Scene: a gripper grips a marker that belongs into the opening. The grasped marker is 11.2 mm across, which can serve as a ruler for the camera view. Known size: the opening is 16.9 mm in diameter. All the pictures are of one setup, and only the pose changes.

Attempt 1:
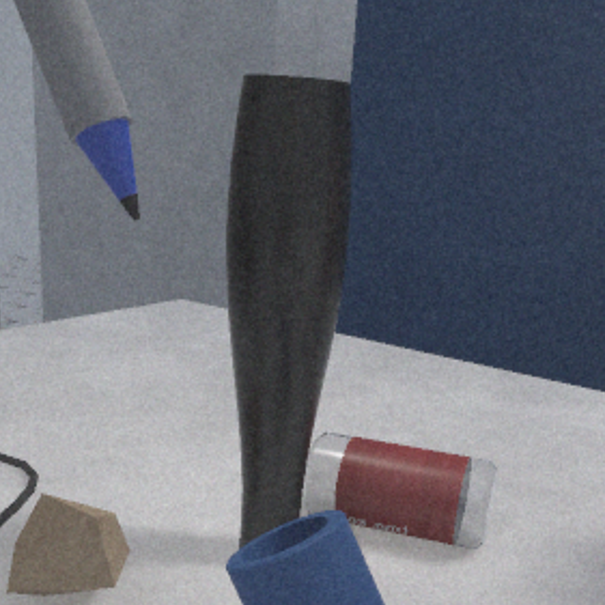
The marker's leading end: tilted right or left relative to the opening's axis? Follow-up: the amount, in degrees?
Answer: left, 3°
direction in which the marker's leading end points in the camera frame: [0.36, 0.92, 0.14]

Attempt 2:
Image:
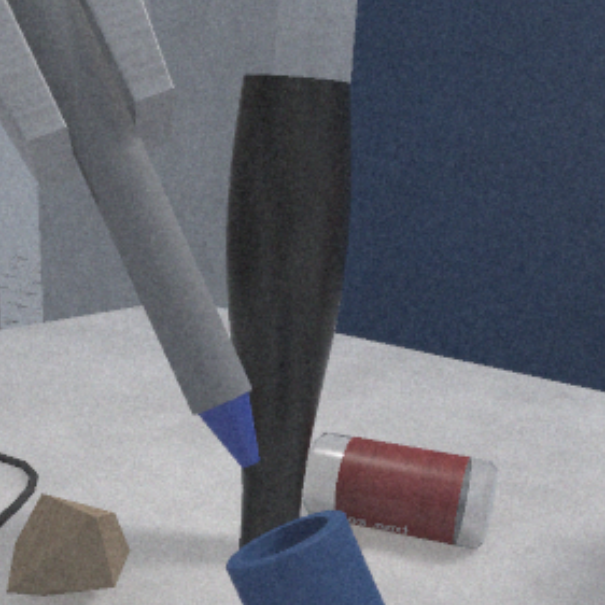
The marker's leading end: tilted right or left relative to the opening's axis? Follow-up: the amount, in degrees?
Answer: 0°
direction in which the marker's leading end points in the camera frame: [0.40, 0.91, 0.13]

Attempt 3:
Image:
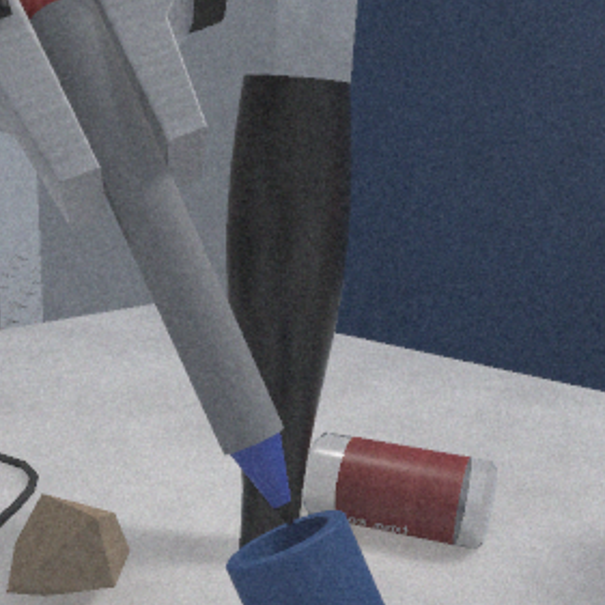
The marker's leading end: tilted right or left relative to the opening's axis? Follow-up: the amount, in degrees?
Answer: 0°
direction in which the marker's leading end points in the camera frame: [0.40, 0.91, 0.13]

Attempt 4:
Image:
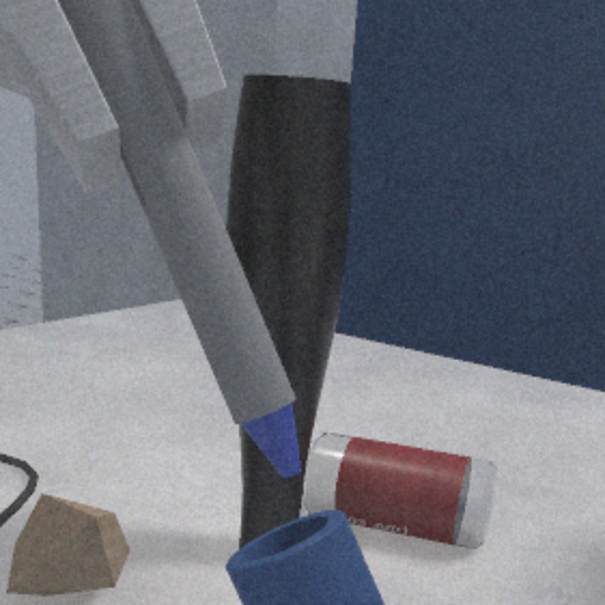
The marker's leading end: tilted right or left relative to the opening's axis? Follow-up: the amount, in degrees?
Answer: left, 1°
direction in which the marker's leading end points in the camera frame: [0.38, 0.91, 0.16]

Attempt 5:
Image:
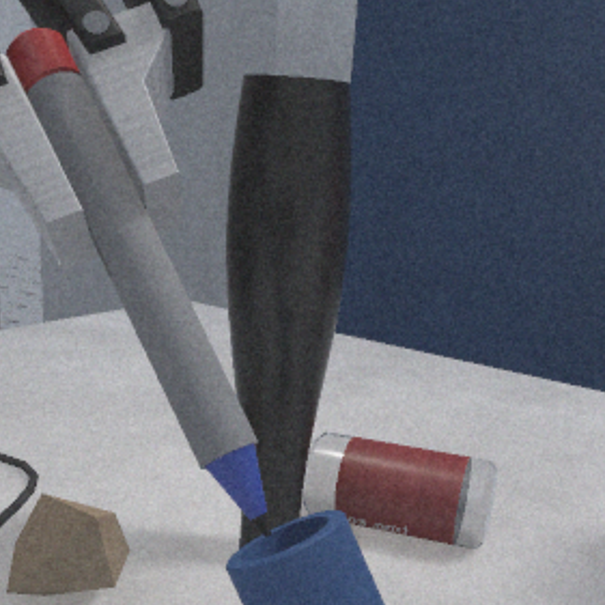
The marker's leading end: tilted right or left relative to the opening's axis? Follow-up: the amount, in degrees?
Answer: right, 1°
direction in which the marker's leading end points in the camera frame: [0.44, 0.90, -0.08]

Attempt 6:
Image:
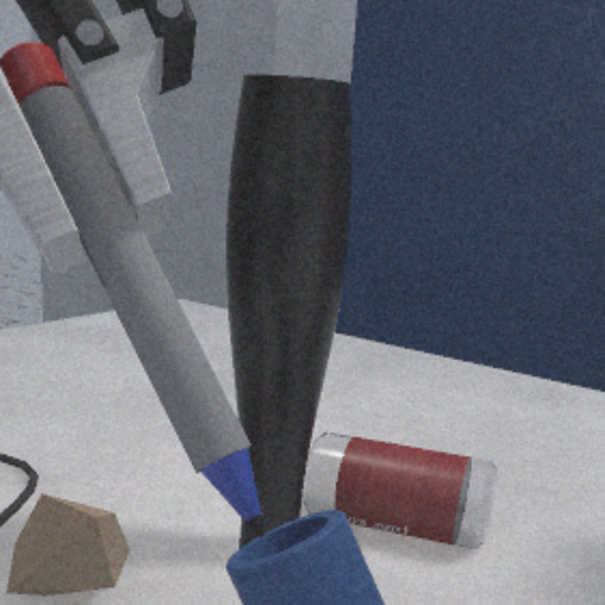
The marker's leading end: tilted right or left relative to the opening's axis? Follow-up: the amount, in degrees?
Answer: right, 2°
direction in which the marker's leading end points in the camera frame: [0.45, 0.89, -0.05]

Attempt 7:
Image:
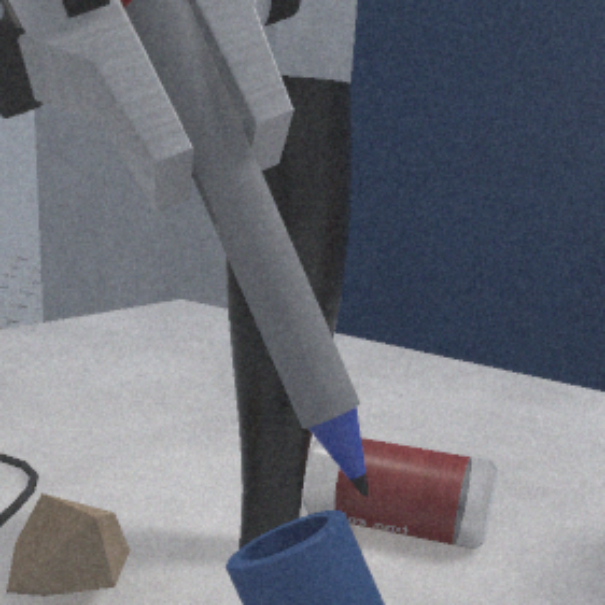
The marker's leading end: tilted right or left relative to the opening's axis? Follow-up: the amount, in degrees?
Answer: 0°
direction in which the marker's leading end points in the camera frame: [0.40, 0.91, 0.13]

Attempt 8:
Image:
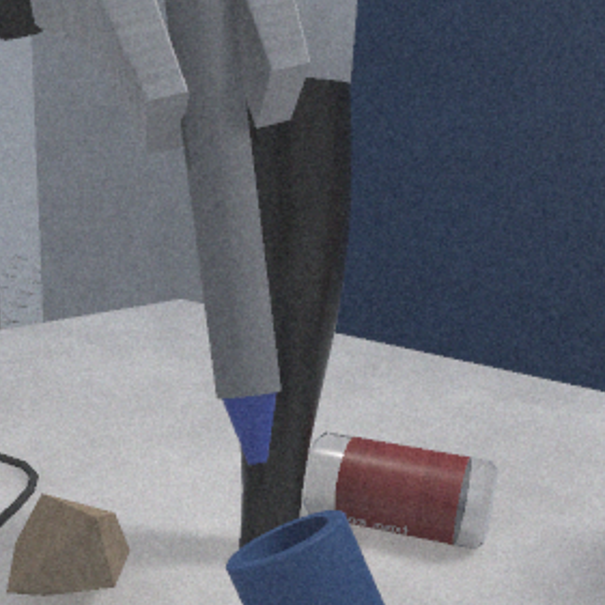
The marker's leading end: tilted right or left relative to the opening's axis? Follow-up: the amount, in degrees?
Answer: left, 17°
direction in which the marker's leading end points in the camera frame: [0.12, 0.99, 0.12]
